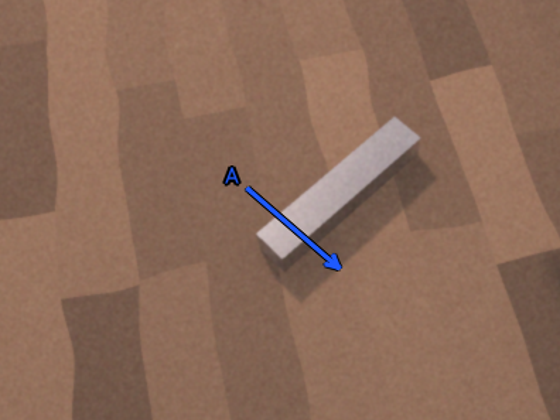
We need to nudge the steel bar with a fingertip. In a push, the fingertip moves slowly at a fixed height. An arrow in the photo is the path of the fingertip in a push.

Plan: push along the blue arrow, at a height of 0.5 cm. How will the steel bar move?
It slides, and turns counterclockwise by about 40° (seen from above).
